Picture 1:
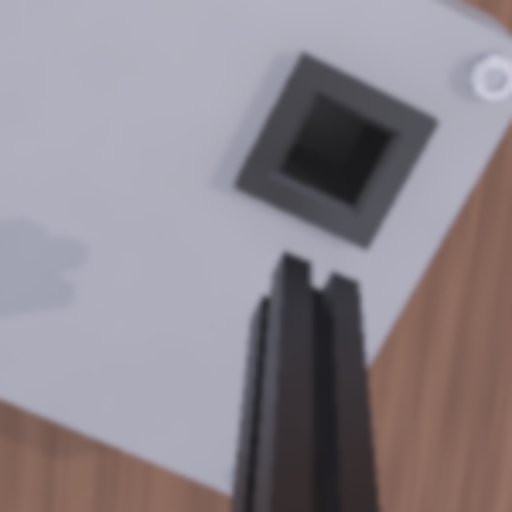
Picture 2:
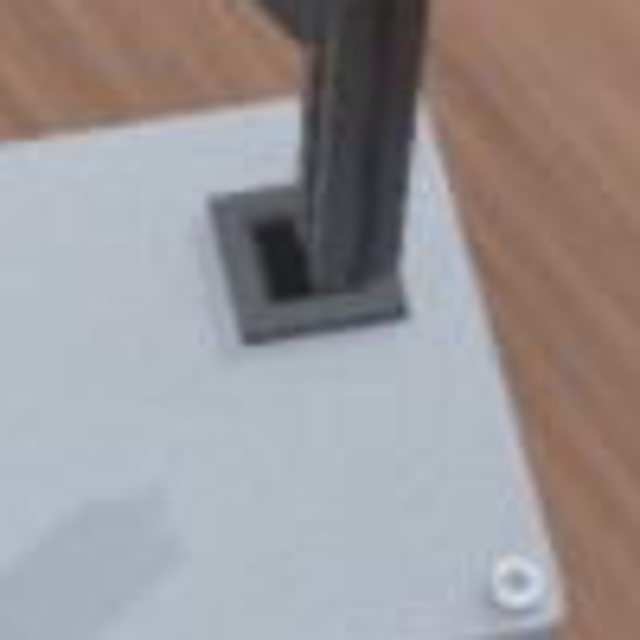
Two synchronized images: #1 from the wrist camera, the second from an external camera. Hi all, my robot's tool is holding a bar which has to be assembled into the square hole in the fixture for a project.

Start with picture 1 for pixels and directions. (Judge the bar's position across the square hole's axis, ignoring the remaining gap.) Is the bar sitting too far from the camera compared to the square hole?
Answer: Yes
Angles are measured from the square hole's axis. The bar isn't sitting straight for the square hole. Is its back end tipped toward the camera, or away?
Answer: Away
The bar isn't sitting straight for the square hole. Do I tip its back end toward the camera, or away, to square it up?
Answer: Toward
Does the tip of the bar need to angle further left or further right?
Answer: Further left
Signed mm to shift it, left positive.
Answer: -7 mm
